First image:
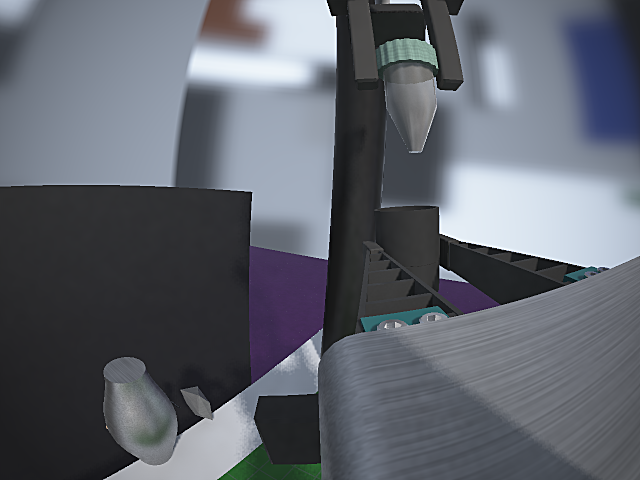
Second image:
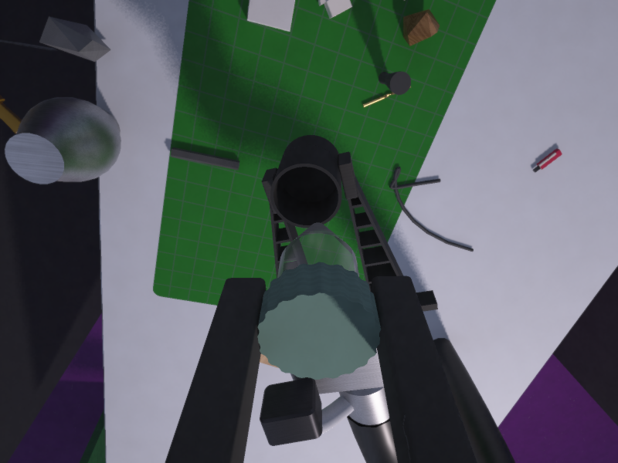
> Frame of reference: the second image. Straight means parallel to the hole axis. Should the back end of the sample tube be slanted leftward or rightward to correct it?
It should be slanted leftward.
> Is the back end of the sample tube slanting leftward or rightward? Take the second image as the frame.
It slants rightward.
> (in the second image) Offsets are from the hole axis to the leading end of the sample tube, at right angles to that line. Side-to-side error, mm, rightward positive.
6.7 mm
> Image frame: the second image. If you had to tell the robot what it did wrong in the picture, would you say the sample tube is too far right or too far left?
I'd say it's too far right.
